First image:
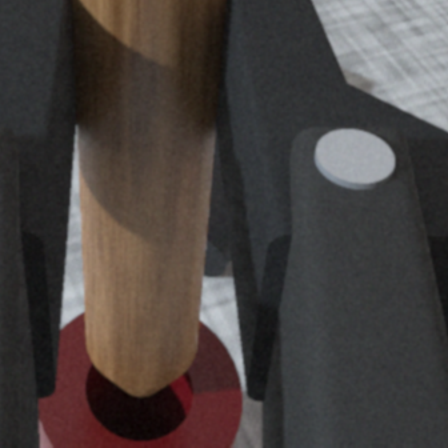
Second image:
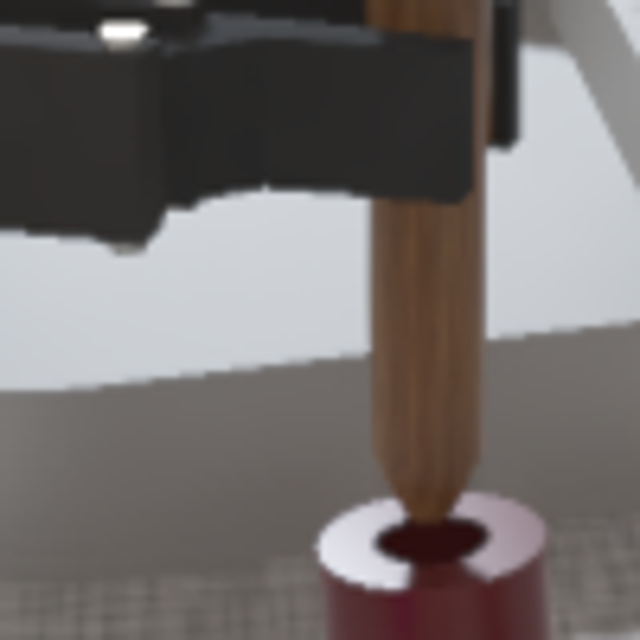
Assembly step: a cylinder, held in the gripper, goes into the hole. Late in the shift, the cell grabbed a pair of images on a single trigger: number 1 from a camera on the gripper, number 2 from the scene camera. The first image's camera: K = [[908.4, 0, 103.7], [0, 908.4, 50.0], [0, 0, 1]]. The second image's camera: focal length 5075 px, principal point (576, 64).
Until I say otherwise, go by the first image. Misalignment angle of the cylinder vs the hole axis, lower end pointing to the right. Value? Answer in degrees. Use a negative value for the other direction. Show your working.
Lower end at (140, 375)
50 mm back along its center line: (147, 59)
If it were straight, that would be at (173, 82)
The difference has a component of 28.5 px to the left
At about 11.29 px/mm, that's 28.5 / 11.29 = 2.5 mm
Its tail end leans asin(2.5 / 50) = 3° that way, so its lower end points to the right
So: +3

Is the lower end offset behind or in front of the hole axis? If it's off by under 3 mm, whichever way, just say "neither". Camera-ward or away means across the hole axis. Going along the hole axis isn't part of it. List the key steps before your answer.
The first image: lower end at (140, 375), hole at (139, 388)
The second image: lower end at (428, 512), hole at (432, 539)
Let g be the gap along the axis, d the offset away from the first image's camera, and s the offset to the right in the first image
s ≈ 0.0 mm
In the first image it looks 1.5 mm out along the axis: 0.48 g + 0.88 d = 1.5
In the second image it looks 3.1 mm out along the axis: 0.91 g - 0.18 d - 0.38 s = 3.1
Solving: g = 3.4 mm, d = -0.1 mm
So: neither

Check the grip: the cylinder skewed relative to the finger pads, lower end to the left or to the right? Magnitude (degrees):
0°

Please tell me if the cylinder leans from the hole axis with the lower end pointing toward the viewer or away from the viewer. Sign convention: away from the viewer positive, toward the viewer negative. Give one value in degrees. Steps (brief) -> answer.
Lower end at (140, 375)
50 mm back along its center line: (147, 59)
If it were straight, that would be at (173, 82)
The difference has a component of 21.8 px away from the viewer
At about 7.61 px/mm, that's 21.8 / 7.61 = 2.9 mm
Its tail end leans asin(2.9 / 50) = 3° that way, so its lower end points toward the viewer
So: -3
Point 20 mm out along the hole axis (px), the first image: (149, 298)
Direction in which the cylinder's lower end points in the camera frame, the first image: [0.01, 0.79, 0.61]
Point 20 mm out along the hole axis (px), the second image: (419, 378)
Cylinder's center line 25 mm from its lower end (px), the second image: (428, 307)
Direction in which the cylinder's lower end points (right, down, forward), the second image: [-0.01, 0.95, 0.31]
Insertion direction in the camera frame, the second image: [0.06, 0.94, 0.33]
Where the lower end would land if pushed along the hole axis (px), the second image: (430, 539)
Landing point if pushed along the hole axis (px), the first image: (139, 389)

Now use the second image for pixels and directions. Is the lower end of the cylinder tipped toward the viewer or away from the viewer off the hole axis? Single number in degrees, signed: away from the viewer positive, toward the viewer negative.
-1

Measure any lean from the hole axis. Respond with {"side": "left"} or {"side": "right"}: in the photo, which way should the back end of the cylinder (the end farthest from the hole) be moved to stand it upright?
{"side": "left"}

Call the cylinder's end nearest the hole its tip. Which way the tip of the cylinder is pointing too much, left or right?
It points too much to the left.
